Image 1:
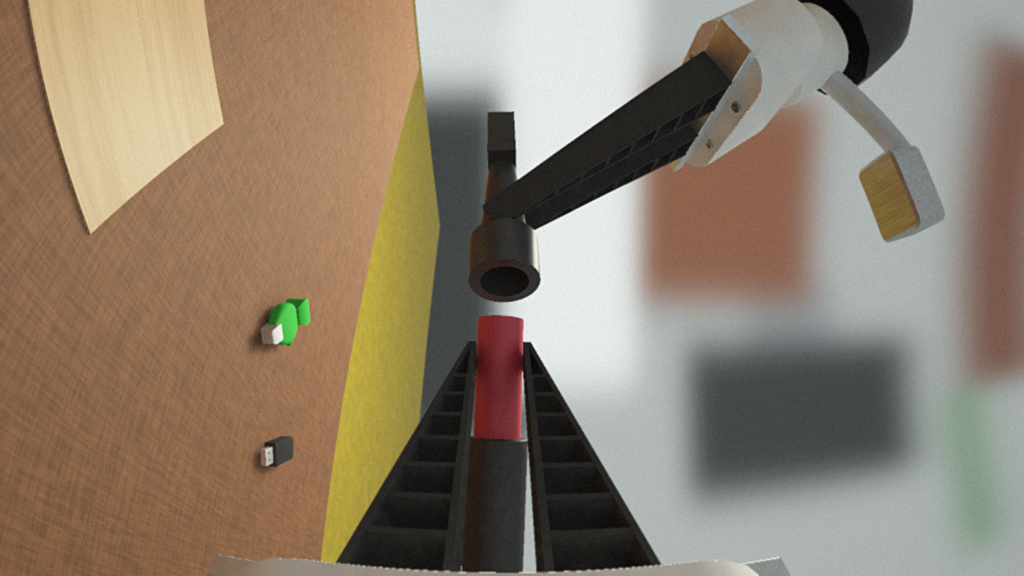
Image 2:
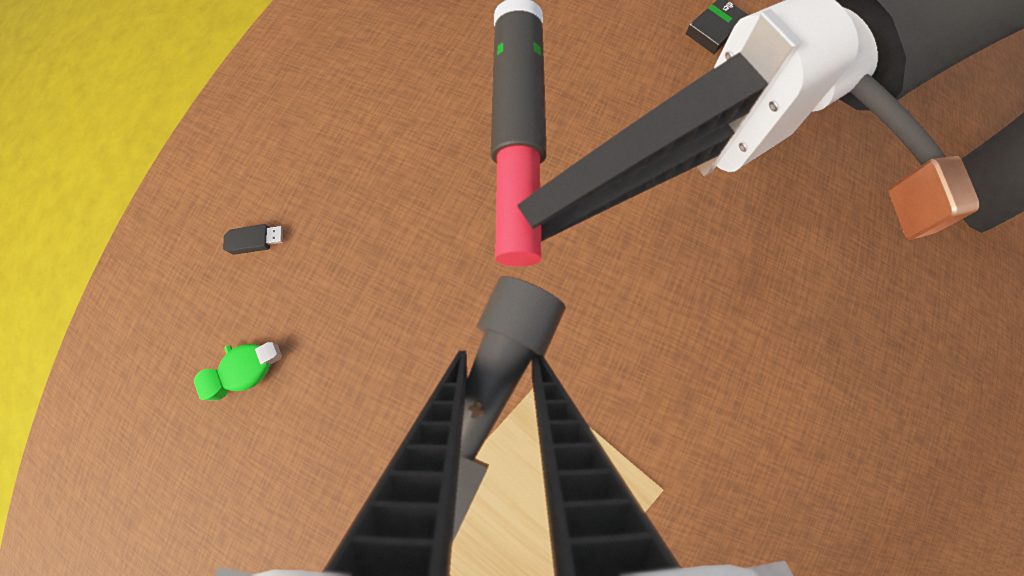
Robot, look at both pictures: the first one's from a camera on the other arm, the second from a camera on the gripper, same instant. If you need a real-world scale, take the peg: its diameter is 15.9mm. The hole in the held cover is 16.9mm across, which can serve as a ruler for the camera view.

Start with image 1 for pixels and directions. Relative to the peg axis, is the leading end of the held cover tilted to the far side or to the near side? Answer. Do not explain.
Near side

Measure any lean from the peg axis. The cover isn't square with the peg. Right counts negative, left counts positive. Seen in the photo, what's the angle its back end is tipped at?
2.7°

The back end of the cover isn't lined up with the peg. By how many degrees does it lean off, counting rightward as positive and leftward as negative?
-2.7°

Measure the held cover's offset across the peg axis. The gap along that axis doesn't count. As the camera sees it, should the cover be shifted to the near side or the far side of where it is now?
the far side

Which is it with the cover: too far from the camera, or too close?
Too close to the camera, 4.8 mm.
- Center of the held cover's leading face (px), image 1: (504,281)
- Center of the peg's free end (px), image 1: (501,319)
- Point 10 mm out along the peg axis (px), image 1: (502,291)
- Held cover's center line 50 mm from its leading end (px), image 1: (502,184)
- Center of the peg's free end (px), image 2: (518,259)
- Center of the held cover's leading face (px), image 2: (532,292)
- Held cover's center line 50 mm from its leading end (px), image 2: (470,428)
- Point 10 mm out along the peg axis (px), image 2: (518,287)
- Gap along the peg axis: 12.2 mm
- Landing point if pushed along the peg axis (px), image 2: (532,258)
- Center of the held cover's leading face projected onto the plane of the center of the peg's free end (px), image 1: (503,316)

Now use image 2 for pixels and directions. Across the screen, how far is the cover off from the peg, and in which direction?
4.8 mm to the right

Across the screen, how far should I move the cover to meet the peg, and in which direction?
4.8 mm to the left

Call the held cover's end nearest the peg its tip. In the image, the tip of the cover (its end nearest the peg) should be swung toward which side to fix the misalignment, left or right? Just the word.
left
